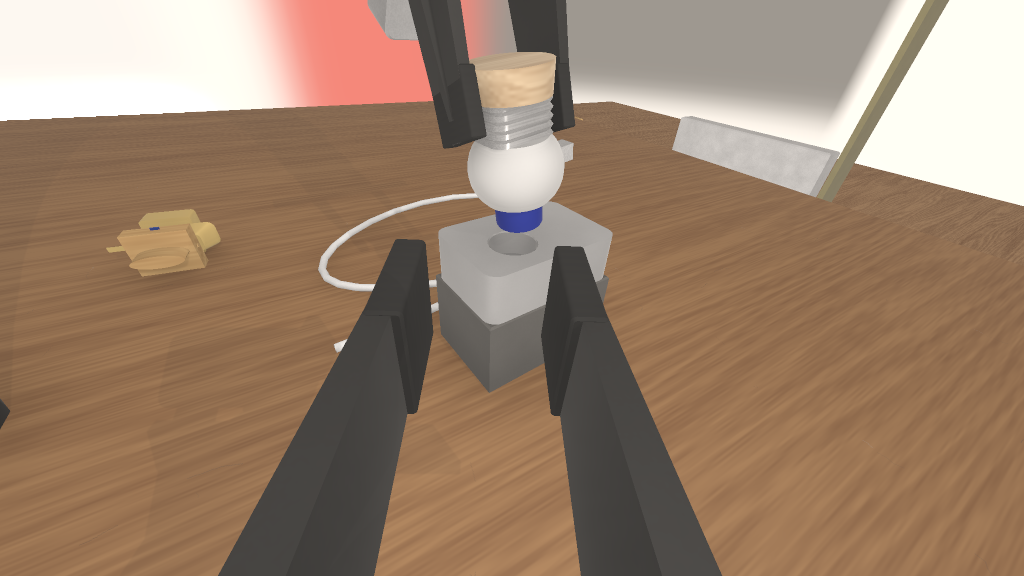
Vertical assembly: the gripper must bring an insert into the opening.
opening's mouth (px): (512, 242)
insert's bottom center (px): (519, 221)
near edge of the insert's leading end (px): (519, 232)
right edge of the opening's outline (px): (537, 243)
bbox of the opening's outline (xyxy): [488, 231, 537, 254]
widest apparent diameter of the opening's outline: 49 px
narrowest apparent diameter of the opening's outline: 24 px
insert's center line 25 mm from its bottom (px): (515, 170)
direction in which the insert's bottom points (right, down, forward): [0.07, 0.76, 0.64]
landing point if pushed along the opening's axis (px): (518, 241)
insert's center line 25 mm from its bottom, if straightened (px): (522, 168)
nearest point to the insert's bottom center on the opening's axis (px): (514, 222)

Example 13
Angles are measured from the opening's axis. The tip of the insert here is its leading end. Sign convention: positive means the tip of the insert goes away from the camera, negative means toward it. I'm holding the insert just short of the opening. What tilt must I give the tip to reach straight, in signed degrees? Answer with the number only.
-5

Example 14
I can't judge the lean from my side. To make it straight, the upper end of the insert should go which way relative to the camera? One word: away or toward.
away
